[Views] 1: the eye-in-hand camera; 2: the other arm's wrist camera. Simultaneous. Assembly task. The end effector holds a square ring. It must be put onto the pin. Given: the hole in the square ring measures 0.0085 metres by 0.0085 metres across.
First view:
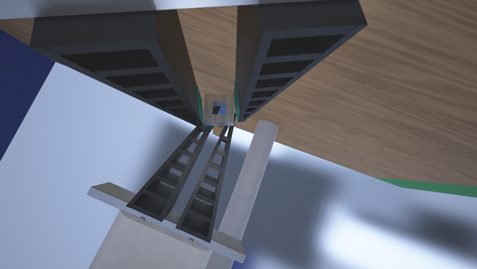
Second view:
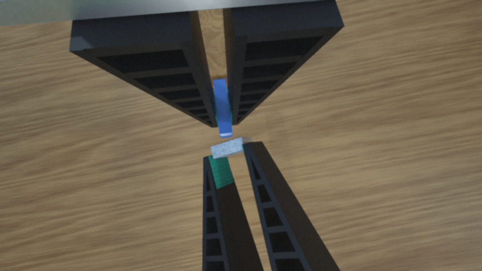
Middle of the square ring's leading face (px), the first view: [219, 112]
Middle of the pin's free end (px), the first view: [225, 110]
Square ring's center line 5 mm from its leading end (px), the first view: [219, 109]
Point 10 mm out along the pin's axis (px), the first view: [226, 106]
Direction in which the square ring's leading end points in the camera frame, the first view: [-0.05, 0.27, 0.96]
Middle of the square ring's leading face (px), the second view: [231, 141]
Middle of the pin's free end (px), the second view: [226, 136]
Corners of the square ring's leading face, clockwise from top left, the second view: [209, 146], [241, 136], [251, 137], [224, 146]
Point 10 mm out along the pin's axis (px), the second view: [228, 153]
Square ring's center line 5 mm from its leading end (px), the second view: [234, 150]
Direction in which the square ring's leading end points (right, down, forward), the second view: [-0.27, -0.95, 0.14]
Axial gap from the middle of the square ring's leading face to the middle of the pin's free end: 0.4 cm
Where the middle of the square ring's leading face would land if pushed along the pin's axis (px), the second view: [230, 134]
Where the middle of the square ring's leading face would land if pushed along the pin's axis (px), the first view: [219, 113]
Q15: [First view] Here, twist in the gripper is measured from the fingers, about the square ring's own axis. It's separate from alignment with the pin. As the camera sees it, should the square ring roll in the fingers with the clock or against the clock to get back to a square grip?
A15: against the clock
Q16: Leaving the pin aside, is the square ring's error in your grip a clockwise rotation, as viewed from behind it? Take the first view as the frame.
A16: Yes
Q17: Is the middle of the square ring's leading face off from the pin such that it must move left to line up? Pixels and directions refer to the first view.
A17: No
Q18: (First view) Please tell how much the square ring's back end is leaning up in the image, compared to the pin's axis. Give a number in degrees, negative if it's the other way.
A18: 9
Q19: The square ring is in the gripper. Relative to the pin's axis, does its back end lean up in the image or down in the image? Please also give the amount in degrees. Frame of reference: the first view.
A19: Up, 9 degrees
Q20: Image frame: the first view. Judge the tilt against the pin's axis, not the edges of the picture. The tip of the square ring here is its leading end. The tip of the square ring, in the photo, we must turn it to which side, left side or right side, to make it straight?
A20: left
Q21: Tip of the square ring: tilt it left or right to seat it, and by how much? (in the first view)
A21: Left by 4°
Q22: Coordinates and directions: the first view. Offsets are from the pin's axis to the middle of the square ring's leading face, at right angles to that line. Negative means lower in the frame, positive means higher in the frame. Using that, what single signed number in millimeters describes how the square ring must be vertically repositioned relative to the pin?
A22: +2 mm
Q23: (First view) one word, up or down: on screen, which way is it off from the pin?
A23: down
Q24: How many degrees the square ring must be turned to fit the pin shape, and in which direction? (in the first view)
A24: 24° clockwise
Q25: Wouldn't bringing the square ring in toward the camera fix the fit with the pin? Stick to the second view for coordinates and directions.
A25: No
